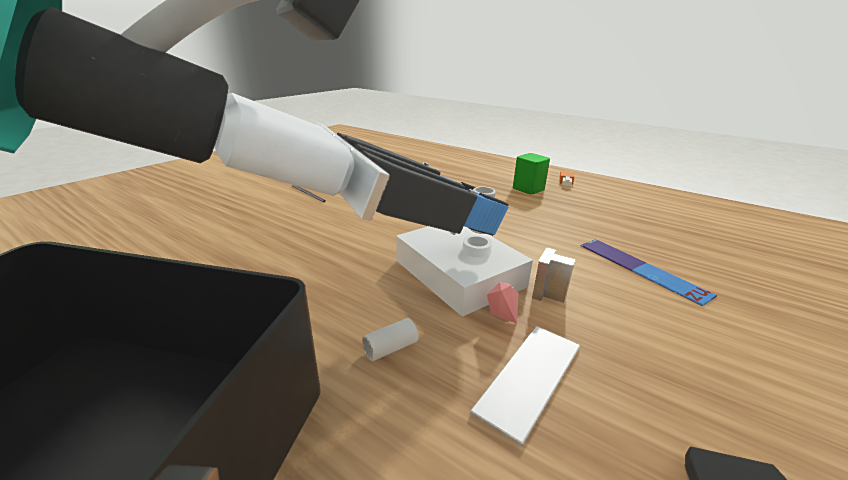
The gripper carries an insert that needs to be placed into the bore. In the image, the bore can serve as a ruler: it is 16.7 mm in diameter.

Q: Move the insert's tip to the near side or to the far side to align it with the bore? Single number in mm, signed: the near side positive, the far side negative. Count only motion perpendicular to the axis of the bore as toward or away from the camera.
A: -6.4
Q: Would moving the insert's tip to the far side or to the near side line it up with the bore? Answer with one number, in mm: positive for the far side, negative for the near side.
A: 6.4
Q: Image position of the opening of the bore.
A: (477, 241)
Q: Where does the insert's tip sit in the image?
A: (480, 229)
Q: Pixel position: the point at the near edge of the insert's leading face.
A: (480, 233)
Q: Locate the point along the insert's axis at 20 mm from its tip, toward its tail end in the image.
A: (482, 204)
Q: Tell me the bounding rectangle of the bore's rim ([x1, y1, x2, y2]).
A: [467, 236, 488, 246]
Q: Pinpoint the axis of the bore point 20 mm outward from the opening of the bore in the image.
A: (479, 218)
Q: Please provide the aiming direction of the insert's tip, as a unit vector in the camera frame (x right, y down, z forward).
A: [-0.02, 0.88, 0.47]
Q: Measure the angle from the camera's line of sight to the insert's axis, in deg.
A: 64°
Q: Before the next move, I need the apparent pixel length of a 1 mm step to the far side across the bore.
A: 0.6
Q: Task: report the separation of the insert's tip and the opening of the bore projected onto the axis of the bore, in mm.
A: 14.2 mm
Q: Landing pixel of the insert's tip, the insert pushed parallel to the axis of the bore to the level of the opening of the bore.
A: (478, 245)
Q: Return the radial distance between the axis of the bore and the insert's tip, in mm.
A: 6.6 mm
